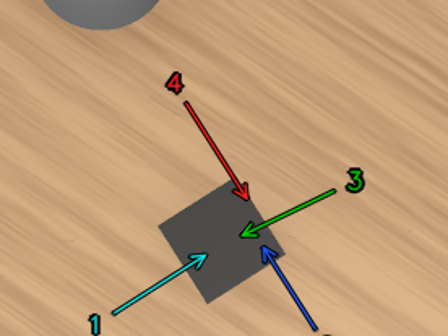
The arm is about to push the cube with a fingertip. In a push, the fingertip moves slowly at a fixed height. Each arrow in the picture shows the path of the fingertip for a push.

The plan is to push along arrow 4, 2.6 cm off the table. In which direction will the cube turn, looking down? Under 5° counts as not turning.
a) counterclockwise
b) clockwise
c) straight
b
